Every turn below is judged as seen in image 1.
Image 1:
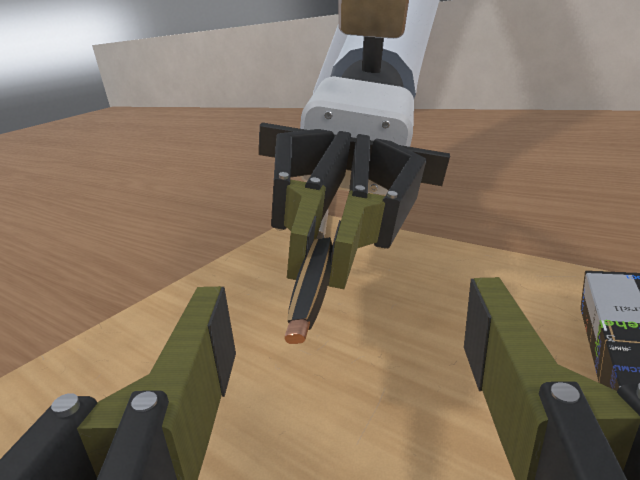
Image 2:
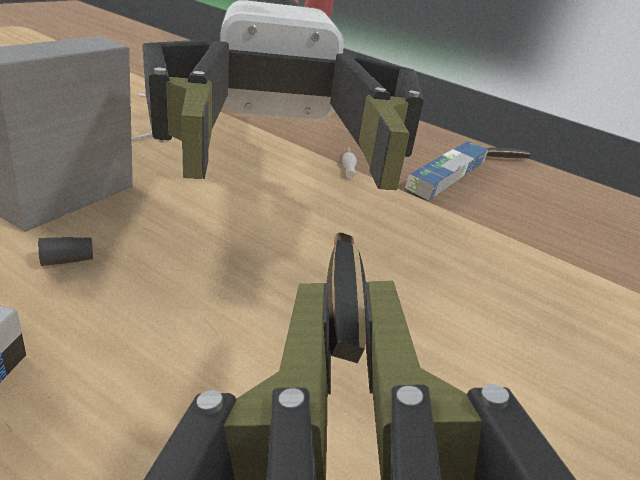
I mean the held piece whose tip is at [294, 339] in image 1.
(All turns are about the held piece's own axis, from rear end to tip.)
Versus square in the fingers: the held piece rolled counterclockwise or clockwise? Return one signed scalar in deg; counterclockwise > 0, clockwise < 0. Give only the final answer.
22
